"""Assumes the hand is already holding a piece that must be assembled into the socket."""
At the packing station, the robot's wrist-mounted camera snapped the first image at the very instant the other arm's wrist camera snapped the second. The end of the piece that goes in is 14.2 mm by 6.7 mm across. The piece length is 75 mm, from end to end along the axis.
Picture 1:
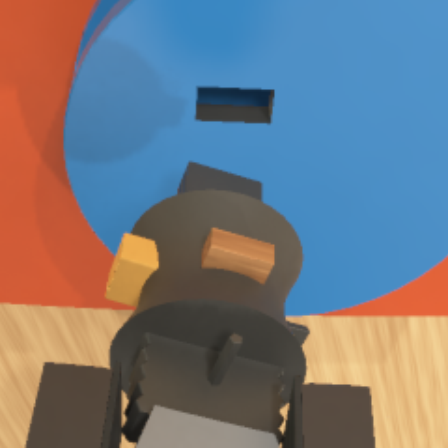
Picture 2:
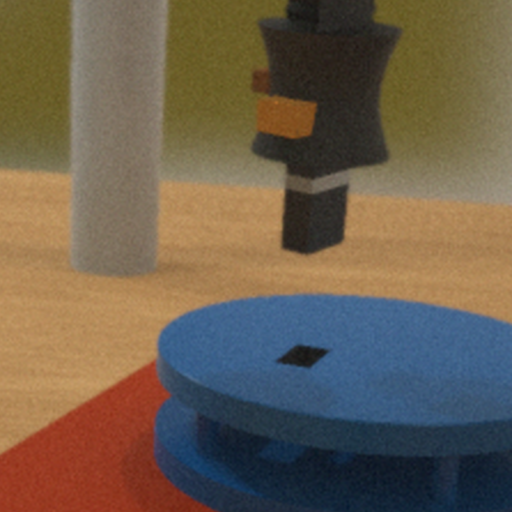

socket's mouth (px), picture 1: (234, 105)
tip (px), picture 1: (220, 184)
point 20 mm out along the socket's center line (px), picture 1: (238, 162)
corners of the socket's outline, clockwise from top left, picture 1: (197, 86), (274, 89), (271, 123), (195, 120)
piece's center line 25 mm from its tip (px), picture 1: (213, 277)
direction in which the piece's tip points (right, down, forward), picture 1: [0.04, -0.54, 0.84]
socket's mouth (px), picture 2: (303, 356)
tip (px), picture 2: (312, 246)
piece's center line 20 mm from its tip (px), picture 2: (320, 151)
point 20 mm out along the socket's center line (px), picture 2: (310, 268)
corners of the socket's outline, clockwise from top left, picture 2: (273, 362), (297, 344), (331, 349), (309, 368)
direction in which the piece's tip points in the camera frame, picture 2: [-0.05, 0.90, 0.44]
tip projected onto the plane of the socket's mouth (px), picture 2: (303, 360)
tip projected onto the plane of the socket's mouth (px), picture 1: (217, 109)
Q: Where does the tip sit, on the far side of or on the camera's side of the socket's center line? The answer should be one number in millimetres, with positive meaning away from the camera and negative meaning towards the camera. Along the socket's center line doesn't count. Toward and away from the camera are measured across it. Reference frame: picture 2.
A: -4
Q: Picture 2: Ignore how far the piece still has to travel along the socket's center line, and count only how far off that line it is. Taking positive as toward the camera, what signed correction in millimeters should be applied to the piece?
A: -4 mm
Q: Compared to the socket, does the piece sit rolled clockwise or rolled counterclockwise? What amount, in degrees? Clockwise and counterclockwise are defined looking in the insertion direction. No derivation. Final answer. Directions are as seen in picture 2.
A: 15 degrees clockwise
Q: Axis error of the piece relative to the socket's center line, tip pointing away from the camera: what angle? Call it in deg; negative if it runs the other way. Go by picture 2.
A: 4
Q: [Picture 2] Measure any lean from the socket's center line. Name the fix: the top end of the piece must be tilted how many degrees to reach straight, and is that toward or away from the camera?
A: 4 degrees away from the camera
